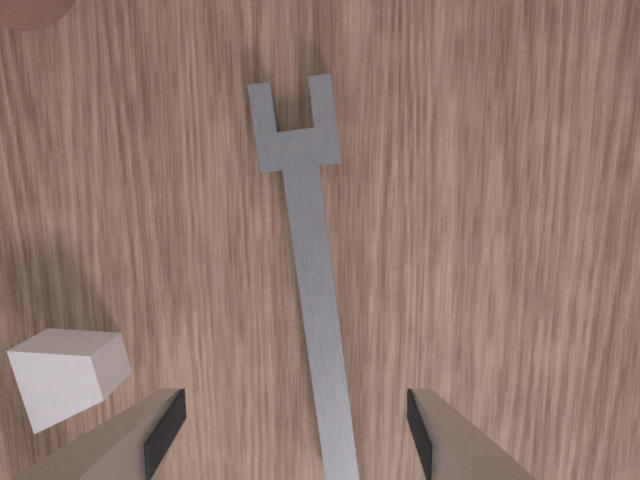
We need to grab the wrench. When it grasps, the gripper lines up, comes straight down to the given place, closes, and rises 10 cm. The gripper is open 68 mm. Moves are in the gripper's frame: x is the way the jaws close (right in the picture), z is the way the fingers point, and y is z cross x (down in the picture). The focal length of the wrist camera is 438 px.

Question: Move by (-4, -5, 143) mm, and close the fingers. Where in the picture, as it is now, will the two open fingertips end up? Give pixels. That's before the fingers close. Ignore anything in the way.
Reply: (252, 278) and (360, 277)

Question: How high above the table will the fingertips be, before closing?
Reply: 7 mm

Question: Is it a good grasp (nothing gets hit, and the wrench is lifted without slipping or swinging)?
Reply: Yes
